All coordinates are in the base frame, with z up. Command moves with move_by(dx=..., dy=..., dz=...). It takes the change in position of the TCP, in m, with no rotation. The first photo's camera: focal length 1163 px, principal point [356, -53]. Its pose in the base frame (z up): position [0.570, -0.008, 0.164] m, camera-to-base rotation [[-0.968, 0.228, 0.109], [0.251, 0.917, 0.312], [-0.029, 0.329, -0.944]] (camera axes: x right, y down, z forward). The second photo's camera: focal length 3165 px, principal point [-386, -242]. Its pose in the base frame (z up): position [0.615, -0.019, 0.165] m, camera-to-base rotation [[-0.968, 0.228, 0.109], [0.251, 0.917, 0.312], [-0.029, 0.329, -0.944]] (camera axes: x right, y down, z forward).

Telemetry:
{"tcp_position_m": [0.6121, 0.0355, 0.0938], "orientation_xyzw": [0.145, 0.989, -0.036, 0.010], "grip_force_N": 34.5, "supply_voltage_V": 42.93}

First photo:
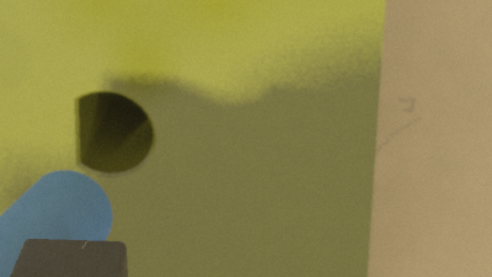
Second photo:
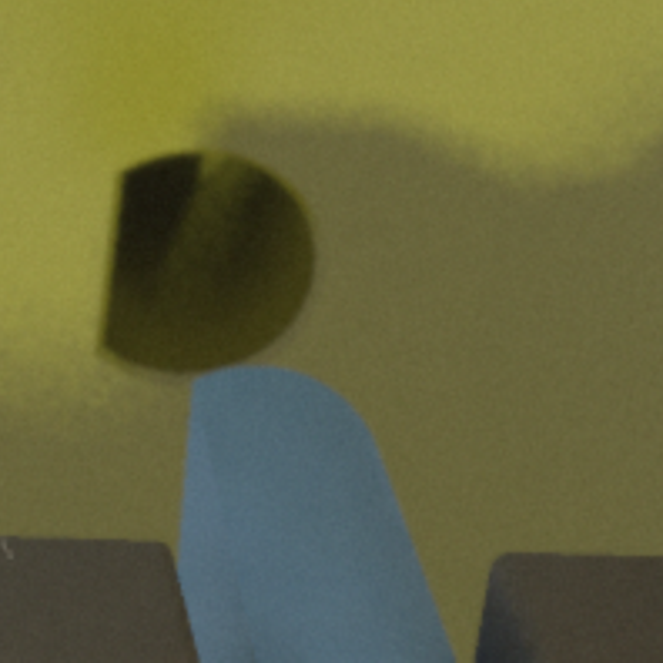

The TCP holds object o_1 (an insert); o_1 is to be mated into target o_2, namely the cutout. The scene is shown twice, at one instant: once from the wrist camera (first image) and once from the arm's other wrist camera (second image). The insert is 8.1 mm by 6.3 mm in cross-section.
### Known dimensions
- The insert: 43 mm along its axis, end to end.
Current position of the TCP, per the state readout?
[0.6121, 0.0355, 0.0938]
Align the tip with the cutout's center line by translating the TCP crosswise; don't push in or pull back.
move_by(dx=0.0000, dy=0.0001, dz=0.0000)
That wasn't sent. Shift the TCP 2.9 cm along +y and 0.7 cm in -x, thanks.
move_by(dx=-0.0070, dy=0.0290, dz=0.0000)
